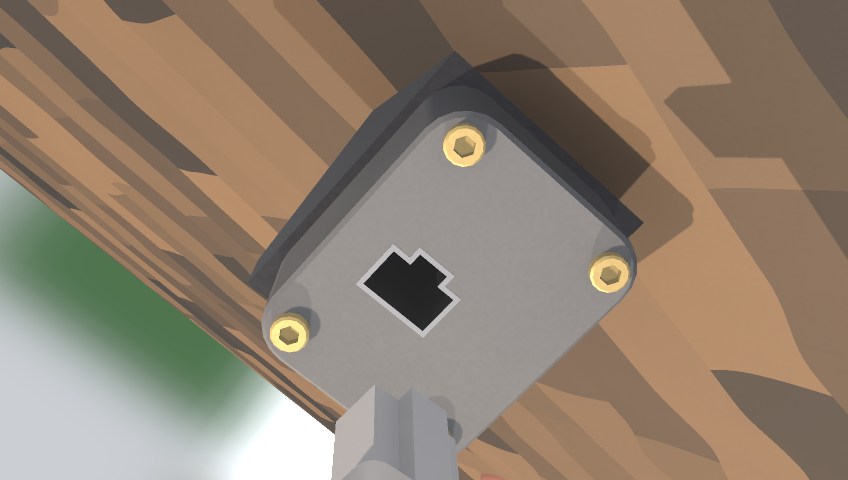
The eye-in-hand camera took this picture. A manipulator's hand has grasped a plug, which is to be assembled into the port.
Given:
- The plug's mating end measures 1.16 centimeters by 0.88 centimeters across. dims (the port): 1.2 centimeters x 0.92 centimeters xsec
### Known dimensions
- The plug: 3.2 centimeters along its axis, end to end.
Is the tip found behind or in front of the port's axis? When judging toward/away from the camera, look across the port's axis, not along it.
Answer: In front

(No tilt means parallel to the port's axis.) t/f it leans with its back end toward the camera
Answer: false

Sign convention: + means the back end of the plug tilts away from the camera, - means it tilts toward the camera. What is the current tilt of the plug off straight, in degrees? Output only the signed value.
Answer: +7

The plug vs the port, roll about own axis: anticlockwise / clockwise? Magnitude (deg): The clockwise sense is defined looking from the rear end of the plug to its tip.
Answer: 0°

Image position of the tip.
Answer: [396, 429]

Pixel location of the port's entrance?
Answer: [408, 291]

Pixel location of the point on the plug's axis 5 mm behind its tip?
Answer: [396, 459]

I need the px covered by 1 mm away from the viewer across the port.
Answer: 6.0

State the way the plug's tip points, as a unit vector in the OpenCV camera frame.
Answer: [-0.03, -0.46, 0.89]

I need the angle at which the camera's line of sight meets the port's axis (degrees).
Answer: 24

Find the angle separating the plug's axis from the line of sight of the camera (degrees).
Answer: 39

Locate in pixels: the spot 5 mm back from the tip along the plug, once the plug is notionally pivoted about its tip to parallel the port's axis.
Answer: [395, 455]

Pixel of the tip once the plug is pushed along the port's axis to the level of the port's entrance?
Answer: [400, 287]

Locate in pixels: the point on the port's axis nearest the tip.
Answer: [406, 434]

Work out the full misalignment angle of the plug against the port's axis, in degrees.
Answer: 7
